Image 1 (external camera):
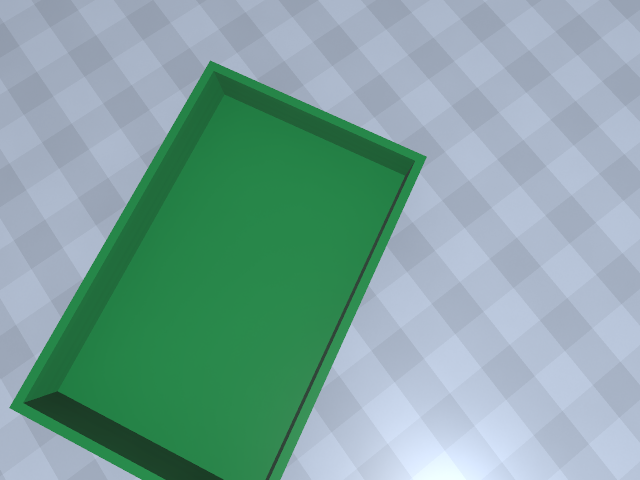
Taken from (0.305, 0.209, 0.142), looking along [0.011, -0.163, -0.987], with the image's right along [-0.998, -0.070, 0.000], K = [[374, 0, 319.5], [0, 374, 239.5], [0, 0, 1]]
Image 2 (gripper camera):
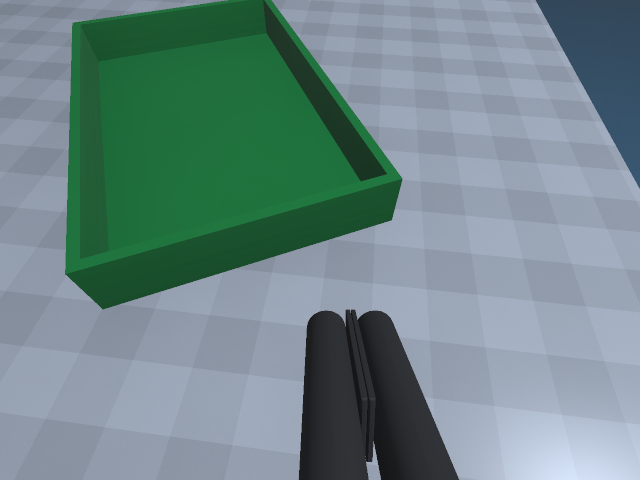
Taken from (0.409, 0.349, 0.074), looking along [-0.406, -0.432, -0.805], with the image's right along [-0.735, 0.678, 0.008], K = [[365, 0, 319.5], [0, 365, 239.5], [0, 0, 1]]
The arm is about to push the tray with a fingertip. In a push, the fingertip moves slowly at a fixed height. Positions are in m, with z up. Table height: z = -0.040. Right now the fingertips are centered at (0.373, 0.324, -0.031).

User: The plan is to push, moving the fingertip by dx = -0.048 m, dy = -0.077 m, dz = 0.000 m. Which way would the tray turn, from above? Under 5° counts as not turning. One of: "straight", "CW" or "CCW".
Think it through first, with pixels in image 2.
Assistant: The push goes from (349, 332) to (301, 140).
In image 2, it goes mostly up.
The center of mass is at (211, 116). Projected to the push's height, it's at (209, 111).
The push's line passes right of the center of mass.
Pushing up, right of the center of mass, turns it counterclockwise.
Answer: CCW
